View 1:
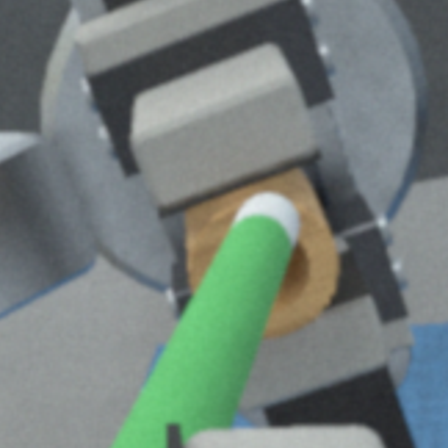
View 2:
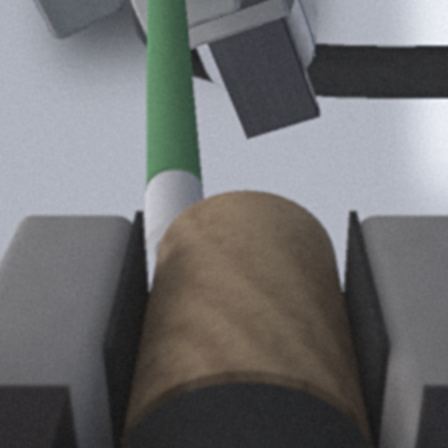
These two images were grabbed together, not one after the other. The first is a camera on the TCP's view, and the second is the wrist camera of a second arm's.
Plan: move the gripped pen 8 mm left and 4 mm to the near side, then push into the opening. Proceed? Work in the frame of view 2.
No. That move goes the wrong way. Tilt the gripped pen's rear end 7 deg right and 8 deg to the far side, pivoting on its leading end. Shift the gripped pen 8 mm right and 4 mm to the near side. Then slide it straight in.
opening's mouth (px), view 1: (263, 271)
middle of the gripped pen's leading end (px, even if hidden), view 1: (269, 222)
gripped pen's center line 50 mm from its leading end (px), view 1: (209, 358)
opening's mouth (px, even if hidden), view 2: (246, 266)
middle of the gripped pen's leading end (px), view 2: (177, 250)
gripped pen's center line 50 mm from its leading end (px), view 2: (168, 50)
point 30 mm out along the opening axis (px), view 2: (246, 143)
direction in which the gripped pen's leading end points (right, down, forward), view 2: [0.10, 0.59, -0.80]
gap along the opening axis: 7 mm
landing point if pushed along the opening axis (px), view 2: (171, 288)
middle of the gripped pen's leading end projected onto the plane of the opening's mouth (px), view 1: (264, 205)
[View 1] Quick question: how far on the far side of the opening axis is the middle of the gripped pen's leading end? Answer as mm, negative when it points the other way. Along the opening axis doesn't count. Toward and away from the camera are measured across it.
-8
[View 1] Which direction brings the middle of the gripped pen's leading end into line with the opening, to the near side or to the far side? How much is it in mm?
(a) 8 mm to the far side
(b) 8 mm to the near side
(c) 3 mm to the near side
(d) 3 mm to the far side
a
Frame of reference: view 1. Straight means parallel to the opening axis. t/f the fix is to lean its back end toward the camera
false
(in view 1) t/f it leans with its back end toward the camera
true
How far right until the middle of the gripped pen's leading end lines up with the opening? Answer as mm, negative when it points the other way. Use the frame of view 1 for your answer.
-2
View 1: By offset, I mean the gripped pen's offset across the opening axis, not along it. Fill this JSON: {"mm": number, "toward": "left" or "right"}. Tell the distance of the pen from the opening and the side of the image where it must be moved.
{"mm": 2, "toward": "left"}
